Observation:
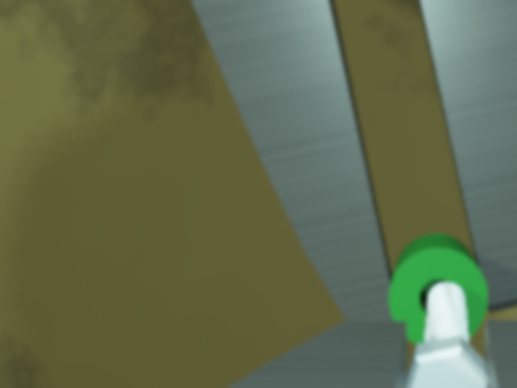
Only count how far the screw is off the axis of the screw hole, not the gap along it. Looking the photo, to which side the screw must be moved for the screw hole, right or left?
Left

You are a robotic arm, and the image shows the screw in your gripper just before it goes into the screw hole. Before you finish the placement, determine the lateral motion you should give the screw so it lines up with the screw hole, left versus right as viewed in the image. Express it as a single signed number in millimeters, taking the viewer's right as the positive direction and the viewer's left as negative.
-1.2 mm

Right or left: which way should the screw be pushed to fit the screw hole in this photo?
It should be pushed to the left.

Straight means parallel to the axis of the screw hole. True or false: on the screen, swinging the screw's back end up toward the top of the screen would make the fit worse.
False
